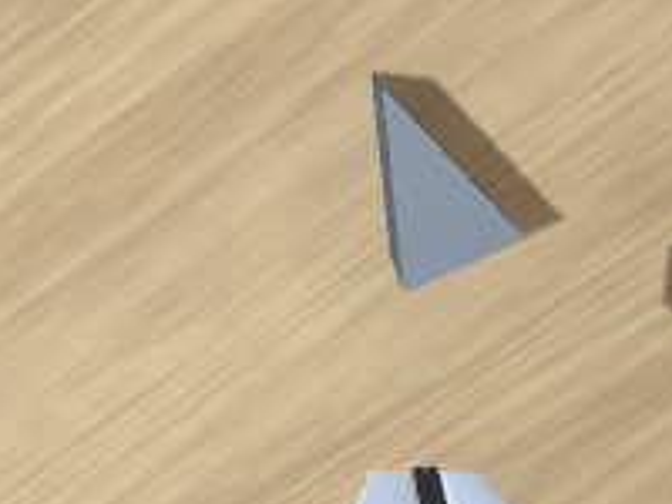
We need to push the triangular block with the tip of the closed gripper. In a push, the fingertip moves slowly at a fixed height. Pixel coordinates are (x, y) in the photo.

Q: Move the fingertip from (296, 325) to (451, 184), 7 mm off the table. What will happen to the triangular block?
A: It slides, and turns counterclockwise by about 55° (seen from above).
